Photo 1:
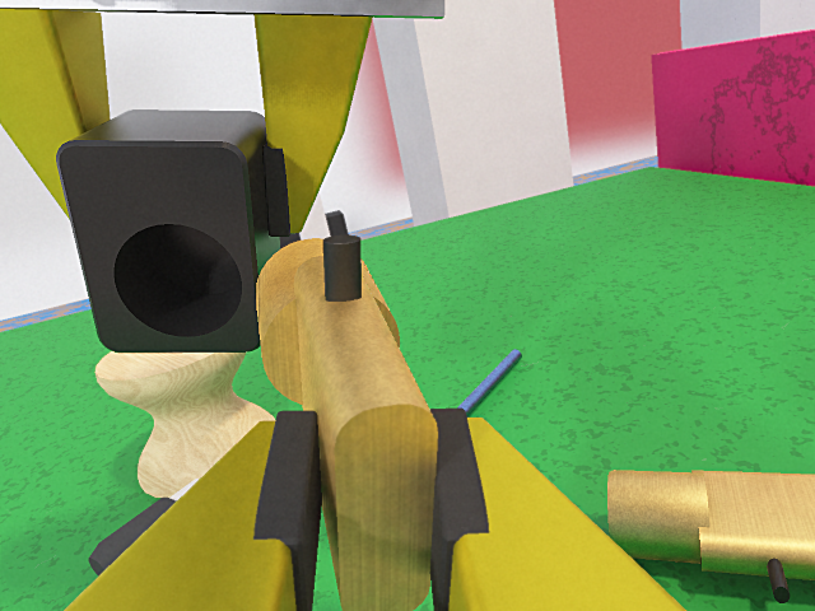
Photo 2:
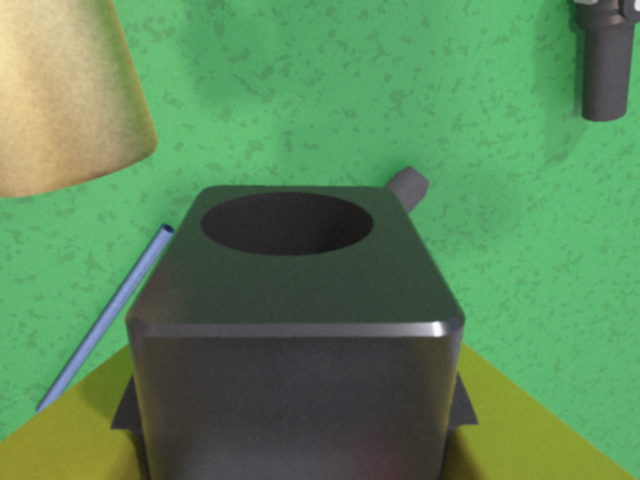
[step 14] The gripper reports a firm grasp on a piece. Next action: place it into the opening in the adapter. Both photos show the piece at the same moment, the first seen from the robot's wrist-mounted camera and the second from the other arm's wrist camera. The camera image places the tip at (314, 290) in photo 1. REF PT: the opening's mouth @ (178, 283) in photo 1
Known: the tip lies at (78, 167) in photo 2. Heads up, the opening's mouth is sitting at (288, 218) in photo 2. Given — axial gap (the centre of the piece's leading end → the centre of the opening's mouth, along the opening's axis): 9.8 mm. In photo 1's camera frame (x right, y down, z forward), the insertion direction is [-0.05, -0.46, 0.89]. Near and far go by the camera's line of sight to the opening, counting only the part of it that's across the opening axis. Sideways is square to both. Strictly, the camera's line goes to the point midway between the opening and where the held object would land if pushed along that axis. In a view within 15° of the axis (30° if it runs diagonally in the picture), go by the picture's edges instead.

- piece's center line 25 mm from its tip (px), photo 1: (330, 342)
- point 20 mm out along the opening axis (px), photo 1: (153, 322)
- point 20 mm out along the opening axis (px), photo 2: (287, 104)
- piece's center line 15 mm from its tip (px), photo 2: (39, 72)
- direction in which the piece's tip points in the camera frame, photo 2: [0.18, 0.89, 0.42]
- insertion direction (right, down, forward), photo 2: [-0.02, 0.91, 0.41]
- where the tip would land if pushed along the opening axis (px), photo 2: (88, 222)
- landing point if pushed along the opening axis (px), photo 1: (317, 273)
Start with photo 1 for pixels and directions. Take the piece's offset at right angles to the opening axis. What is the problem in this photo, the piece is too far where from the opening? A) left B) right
B
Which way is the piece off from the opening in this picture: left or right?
right
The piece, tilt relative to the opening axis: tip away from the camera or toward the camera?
away
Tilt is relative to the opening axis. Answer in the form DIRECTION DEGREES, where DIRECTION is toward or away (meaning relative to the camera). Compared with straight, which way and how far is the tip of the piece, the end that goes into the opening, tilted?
away 6
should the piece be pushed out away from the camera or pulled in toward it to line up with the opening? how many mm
pushed out away from the camera, 16.7 mm
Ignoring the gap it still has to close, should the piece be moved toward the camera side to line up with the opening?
No
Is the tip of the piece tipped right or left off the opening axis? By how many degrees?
left, 10 deg
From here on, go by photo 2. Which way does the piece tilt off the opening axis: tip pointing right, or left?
right
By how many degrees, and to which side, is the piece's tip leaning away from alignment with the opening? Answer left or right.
12 degrees, right
